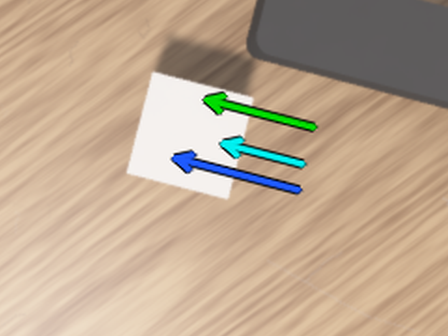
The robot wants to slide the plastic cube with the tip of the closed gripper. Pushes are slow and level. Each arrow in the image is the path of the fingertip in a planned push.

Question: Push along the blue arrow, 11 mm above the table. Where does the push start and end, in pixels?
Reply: From (298, 189) to (176, 158)

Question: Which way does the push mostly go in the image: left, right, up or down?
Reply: left

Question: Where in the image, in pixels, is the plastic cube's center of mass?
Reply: (187, 133)

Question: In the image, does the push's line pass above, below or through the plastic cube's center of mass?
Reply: Below it

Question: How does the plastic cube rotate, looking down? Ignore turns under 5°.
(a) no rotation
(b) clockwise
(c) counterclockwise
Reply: b
